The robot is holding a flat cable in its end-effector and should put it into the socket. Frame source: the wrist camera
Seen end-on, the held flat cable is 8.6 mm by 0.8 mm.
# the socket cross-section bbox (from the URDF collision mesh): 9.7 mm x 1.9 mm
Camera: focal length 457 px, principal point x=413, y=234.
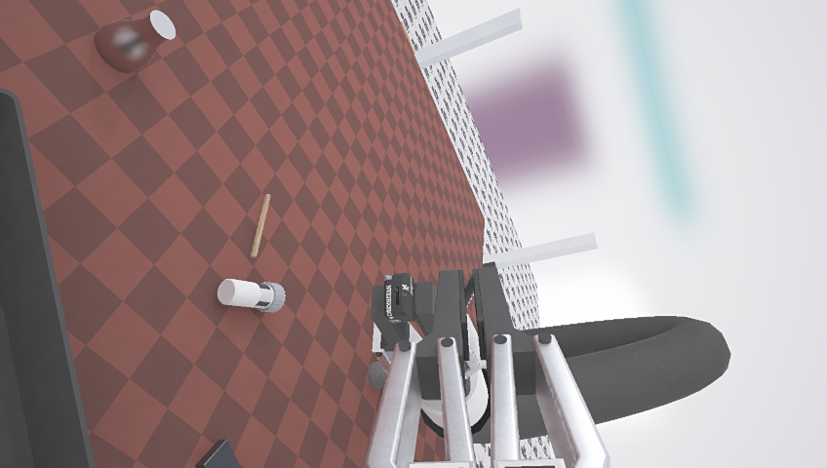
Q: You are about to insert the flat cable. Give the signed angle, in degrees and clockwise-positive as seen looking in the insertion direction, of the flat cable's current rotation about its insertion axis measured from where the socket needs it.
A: +31°
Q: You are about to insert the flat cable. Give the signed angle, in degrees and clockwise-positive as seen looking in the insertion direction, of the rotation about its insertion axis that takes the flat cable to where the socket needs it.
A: -31°
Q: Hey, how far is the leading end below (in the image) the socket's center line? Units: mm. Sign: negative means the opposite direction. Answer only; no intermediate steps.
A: +5.7
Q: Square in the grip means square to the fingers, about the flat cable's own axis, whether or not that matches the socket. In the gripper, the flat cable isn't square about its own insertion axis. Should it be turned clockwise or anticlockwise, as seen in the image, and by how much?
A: anticlockwise, 31°
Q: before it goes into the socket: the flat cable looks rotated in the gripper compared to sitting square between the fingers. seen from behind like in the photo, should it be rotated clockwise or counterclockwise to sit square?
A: counterclockwise
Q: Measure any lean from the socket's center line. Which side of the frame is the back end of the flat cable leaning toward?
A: Right
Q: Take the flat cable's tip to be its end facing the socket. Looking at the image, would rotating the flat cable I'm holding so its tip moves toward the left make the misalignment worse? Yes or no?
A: Yes
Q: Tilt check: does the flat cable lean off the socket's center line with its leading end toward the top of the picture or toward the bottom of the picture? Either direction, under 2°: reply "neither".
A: up
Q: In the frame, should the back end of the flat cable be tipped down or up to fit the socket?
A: up
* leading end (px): x=469, y=300
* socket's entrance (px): x=397, y=295
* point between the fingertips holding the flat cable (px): x=469, y=286
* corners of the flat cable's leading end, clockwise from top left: x=472, y=293, x=474, y=293, x=466, y=308, x=465, y=307
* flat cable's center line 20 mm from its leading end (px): x=469, y=292
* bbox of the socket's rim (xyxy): [395, 287, 399, 304]
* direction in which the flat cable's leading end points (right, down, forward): [0.12, 0.34, 0.93]
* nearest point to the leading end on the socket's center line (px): x=396, y=295
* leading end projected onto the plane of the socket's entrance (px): x=469, y=300
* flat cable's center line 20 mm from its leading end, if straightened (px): x=462, y=290
